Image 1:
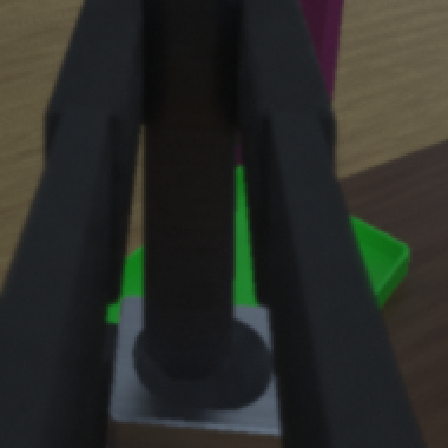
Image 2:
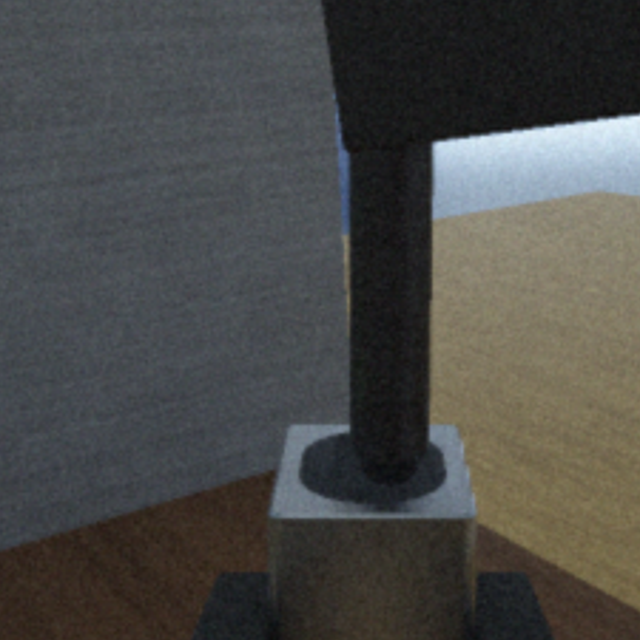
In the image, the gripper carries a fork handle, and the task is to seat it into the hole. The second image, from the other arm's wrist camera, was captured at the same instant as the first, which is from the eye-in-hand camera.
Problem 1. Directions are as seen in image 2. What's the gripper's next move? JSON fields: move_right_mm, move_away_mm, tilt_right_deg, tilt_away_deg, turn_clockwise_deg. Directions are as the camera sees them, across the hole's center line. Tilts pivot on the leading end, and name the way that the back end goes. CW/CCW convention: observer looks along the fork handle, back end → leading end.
{"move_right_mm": -1.9, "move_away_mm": 2.2, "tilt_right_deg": 0, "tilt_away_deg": 5, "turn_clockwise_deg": 0}

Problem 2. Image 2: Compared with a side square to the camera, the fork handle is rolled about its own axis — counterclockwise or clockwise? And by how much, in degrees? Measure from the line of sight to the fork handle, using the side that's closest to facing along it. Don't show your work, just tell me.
1.0° counterclockwise

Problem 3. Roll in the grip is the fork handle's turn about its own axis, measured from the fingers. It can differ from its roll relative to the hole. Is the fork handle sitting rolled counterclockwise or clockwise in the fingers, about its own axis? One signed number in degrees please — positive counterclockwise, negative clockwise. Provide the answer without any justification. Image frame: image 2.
0.0
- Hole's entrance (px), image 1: (202, 358)
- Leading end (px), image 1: (188, 364)
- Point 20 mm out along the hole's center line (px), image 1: (215, 239)
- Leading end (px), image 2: (389, 467)
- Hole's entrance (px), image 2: (372, 464)
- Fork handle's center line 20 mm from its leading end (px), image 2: (390, 296)
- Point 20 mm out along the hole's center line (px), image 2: (372, 291)
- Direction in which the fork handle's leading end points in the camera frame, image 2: [0.00, 0.97, 0.24]
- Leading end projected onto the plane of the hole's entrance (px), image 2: (389, 472)
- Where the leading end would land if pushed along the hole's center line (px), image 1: (187, 367)

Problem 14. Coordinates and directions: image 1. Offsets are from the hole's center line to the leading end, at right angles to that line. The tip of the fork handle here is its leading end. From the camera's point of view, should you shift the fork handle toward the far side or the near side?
The far side

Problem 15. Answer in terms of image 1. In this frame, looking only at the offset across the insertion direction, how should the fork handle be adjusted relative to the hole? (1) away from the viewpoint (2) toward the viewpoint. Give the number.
1
